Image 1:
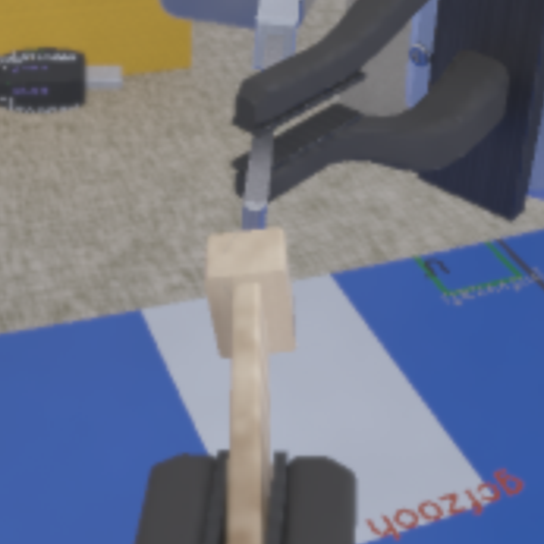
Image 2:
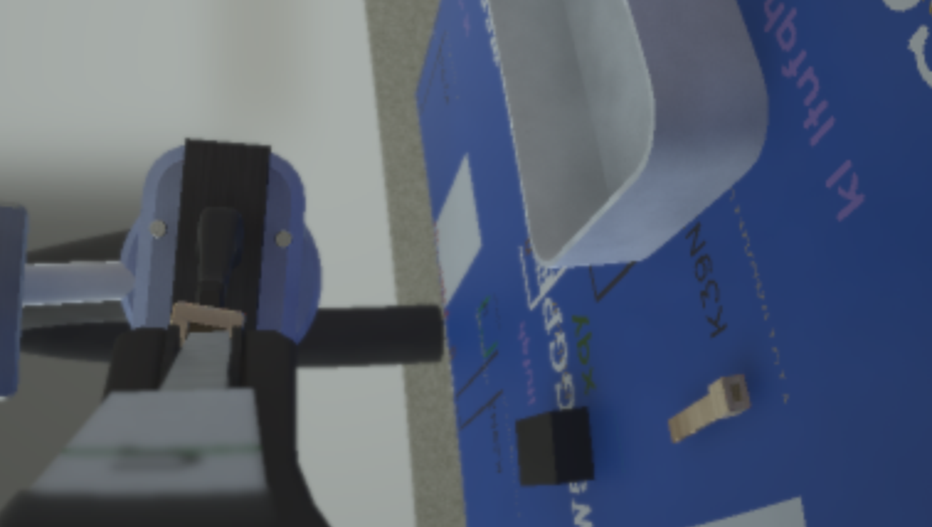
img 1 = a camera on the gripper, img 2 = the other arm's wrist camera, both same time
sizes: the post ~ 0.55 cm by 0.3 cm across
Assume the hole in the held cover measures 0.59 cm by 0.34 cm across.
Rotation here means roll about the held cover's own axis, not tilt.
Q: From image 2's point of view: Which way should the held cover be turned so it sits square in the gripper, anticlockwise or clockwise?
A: Anticlockwise
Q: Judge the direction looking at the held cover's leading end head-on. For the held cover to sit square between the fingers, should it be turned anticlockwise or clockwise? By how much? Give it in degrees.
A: 4.9 degrees anticlockwise
